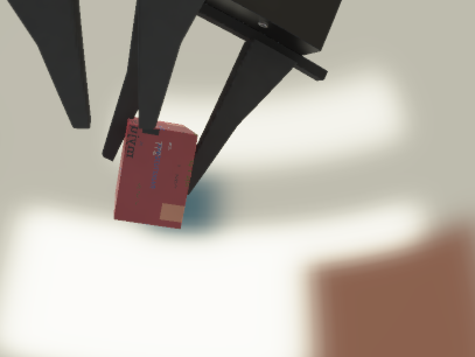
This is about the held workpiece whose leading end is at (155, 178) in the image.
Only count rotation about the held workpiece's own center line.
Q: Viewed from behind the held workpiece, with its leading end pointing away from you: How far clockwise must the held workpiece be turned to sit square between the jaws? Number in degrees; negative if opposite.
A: -17
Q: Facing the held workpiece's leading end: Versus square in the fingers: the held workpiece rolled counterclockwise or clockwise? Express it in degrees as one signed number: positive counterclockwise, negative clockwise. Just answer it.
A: 17
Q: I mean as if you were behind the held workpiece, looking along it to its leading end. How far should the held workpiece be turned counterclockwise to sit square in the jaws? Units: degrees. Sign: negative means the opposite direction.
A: 17
